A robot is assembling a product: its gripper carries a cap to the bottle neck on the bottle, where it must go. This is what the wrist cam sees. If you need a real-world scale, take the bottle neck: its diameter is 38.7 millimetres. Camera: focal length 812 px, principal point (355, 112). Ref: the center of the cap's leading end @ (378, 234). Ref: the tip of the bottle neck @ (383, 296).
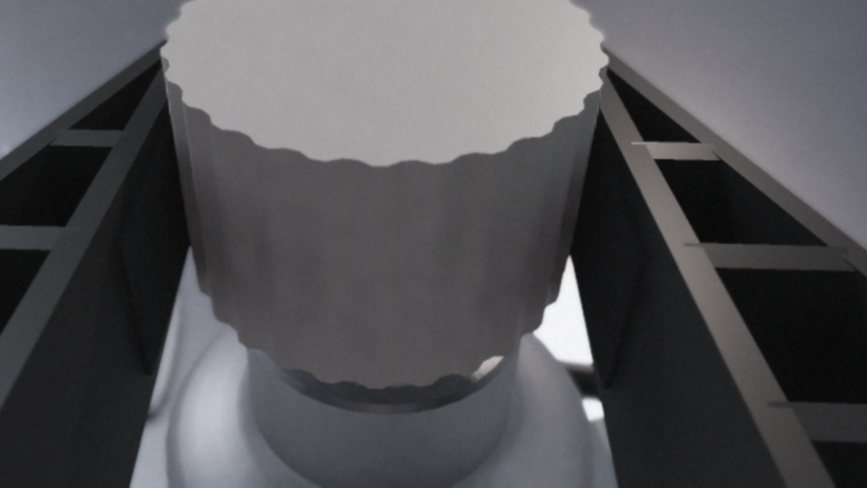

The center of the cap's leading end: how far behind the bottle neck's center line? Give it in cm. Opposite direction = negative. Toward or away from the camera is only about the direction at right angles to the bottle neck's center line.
-0.54

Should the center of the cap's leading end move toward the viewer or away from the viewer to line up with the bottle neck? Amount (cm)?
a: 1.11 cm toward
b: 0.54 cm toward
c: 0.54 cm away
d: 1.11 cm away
c

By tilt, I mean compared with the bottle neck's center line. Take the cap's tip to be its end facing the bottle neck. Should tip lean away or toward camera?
toward

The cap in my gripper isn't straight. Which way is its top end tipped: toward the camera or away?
Toward the camera.
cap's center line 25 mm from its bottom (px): (382, 59)
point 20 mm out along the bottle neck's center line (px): (386, 177)
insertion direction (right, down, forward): [-0.01, 0.86, 0.50]
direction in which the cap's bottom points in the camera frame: [0.00, 0.83, 0.56]
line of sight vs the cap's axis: 47°
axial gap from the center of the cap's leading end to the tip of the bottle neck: 1.52 cm
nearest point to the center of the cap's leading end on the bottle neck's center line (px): (386, 208)
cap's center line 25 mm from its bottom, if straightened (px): (383, 52)
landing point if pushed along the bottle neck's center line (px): (376, 324)
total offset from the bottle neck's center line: 0.54 cm
